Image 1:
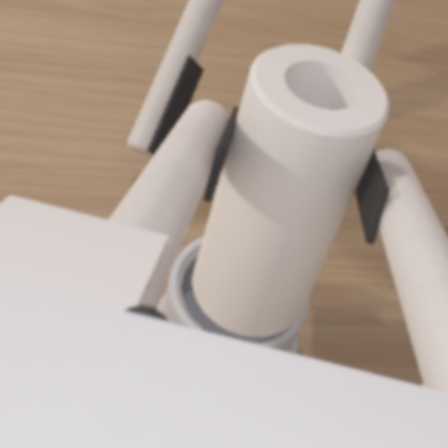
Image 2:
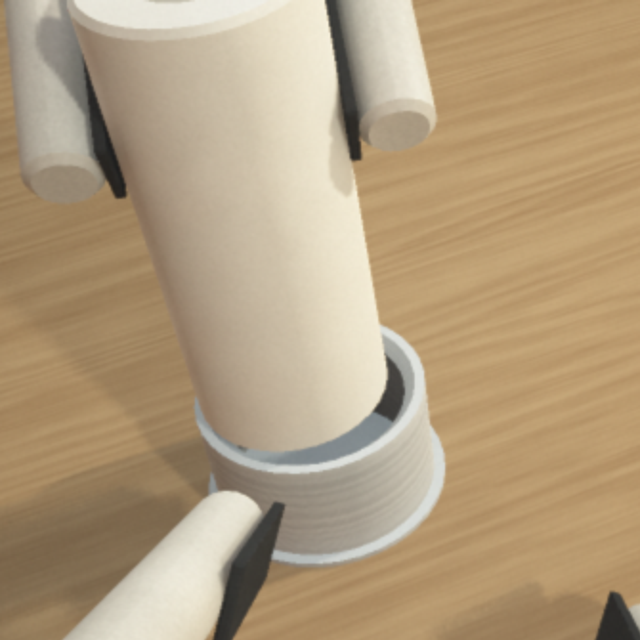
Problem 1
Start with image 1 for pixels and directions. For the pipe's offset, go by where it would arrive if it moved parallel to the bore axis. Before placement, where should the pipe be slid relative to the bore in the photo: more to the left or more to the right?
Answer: It should be slid more to the left.
